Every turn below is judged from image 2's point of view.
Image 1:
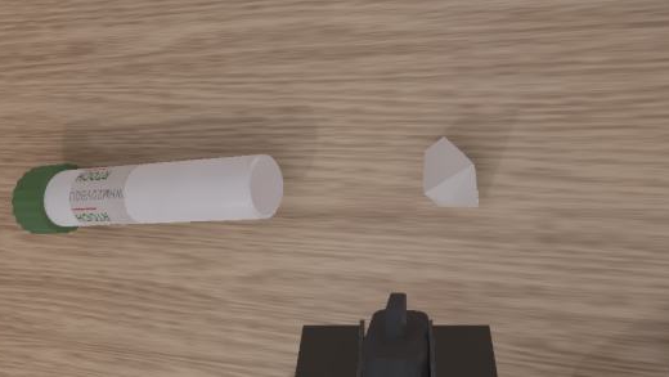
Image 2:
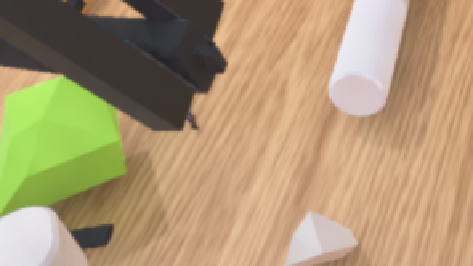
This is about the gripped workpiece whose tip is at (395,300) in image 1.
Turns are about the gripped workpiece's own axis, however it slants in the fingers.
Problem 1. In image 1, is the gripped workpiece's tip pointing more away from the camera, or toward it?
Toward
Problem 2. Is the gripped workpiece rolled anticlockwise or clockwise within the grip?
Clockwise
